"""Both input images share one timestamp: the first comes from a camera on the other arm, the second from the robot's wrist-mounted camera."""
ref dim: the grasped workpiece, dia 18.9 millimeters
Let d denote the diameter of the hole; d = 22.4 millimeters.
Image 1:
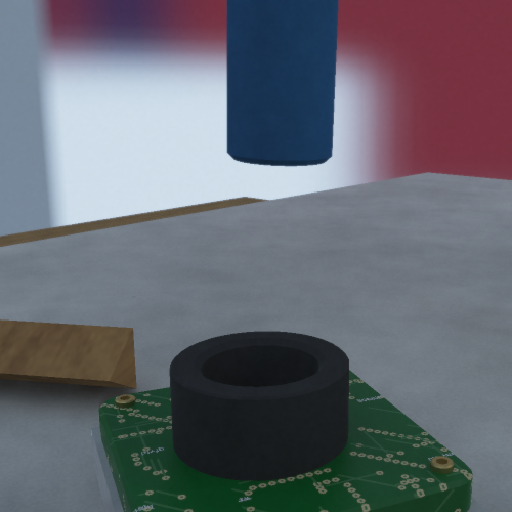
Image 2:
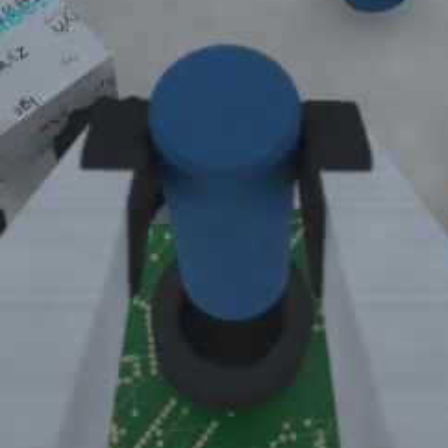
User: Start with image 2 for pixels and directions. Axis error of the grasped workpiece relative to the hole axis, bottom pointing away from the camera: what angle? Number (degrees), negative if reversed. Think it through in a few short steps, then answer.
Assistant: Bottom at [235, 268]
50 mm back along its center line: [227, 150]
If it were straight, that would be at [242, 143]
The difference has a component of 8.4 px toward the camera
At about 6.77 px/mm, that's 8.4 / 6.77 = 1.2 mm
Its top leans asin(1.2 / 50) = 1° that way, so its bottom points away from the camera
Final answer: 1

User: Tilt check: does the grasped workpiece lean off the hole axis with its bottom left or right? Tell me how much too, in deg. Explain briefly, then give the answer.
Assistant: Bottom at [235, 268]
50 mm back along its center line: [227, 150]
If it were straight, that would be at [242, 143]
The difference has a component of 14.8 px left
At about 7.48 px/mm, that's 14.8 / 7.48 = 2.0 mm
Its top leans asin(2.0 / 50) = 2° that way, so its bottom points right
Final answer: Right, 2 degrees

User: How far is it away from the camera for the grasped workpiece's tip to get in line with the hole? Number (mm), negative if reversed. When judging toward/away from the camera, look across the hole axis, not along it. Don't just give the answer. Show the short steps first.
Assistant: Image 2: bottom at [235, 268], hole at [232, 311]
Image 1: bottom at [279, 159], hole at [260, 360]
Let g be the gap along the axis, d the offset away from image 2's camera, and s the offset to the right in image 2
s ≈ 0.0 mm
In image 2 it looks 7.3 mm out along the axis: 0.29 g + 0.96 d = 7.3
In image 1 it looks 35.6 mm out along the axis: 0.93 g - 0.05 d + 0.37 s = 35.6
Solving: g = 38.1 mm, d = -3.9 mm
Final answer: 3.9
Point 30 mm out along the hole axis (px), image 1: [258, 204]
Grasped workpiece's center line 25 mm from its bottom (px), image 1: [282, 12]
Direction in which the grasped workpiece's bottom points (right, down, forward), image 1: [-0.05, 0.96, 0.26]
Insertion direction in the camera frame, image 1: [-0.01, 0.97, 0.23]
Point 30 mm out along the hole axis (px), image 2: [235, 261]
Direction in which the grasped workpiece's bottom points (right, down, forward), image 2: [-0.02, 0.50, 0.87]
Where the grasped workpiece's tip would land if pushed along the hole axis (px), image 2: [231, 330]
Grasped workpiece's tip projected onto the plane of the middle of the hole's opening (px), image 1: [281, 358]

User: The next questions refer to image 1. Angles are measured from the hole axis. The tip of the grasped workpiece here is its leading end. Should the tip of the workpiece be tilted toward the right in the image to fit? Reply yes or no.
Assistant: yes

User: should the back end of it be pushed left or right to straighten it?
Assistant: left

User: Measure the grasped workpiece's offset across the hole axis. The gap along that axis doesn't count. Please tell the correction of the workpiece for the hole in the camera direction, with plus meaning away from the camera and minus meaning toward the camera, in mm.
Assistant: -0.7 mm

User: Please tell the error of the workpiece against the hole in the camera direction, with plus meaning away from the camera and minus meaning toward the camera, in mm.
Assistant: +0.7 mm
